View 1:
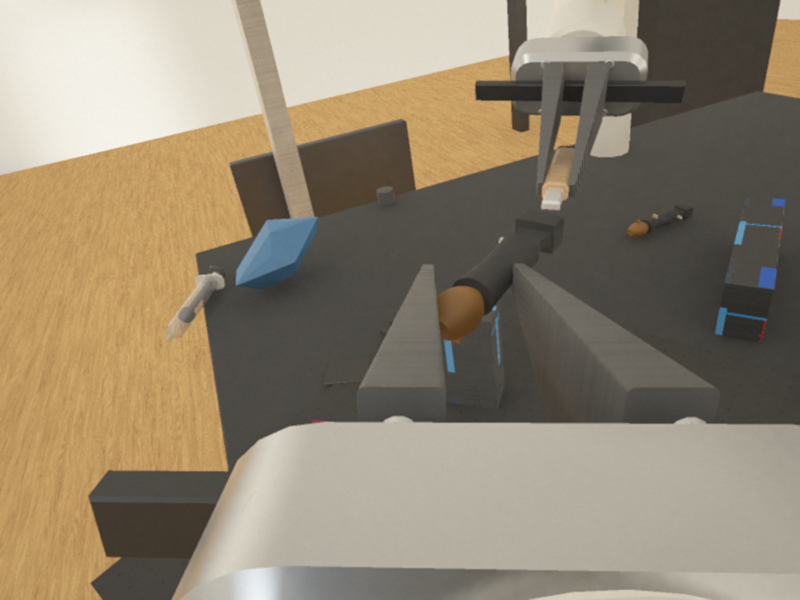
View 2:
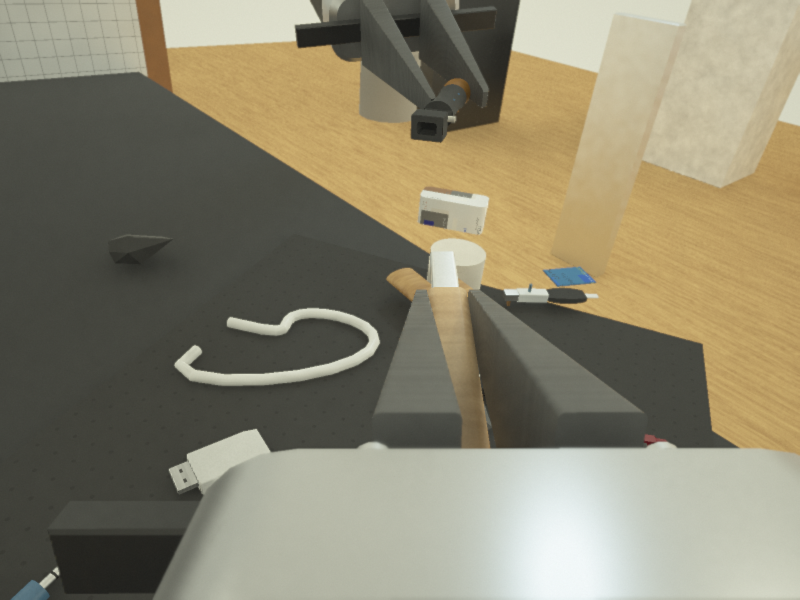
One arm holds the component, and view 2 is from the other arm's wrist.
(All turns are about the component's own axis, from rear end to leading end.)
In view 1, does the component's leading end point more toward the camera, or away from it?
Away
